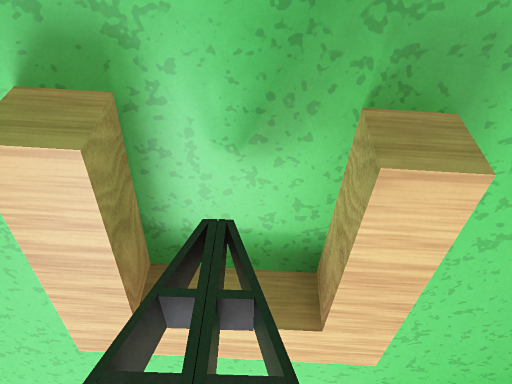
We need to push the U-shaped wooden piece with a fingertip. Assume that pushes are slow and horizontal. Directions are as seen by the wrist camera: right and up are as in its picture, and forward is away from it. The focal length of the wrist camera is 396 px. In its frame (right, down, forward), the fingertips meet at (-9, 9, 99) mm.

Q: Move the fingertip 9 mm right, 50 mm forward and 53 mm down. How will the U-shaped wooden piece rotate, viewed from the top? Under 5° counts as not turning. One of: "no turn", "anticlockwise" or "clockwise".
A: no turn
